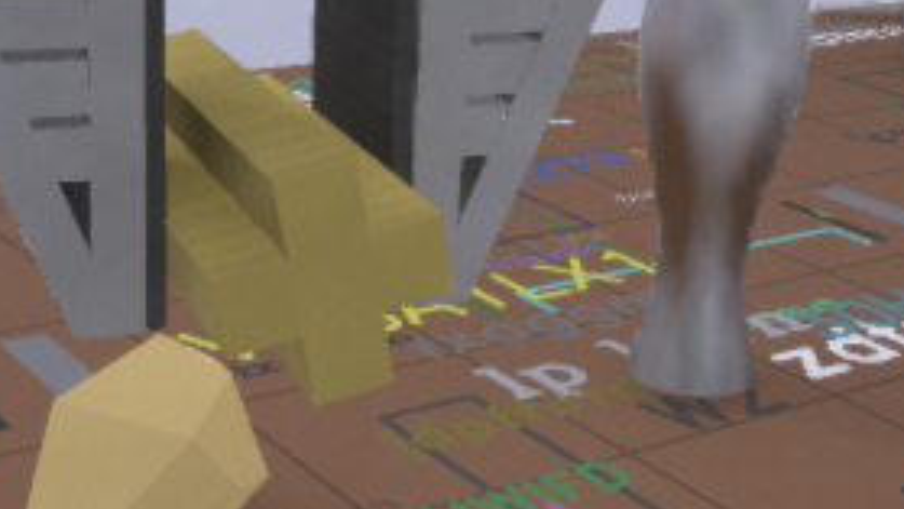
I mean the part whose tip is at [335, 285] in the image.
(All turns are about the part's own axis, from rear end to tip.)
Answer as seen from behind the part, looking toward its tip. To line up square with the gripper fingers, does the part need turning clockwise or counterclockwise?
Counterclockwise
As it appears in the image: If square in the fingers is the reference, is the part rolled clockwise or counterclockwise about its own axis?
Counterclockwise
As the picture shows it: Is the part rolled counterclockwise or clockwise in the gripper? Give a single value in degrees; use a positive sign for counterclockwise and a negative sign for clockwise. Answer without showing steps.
12
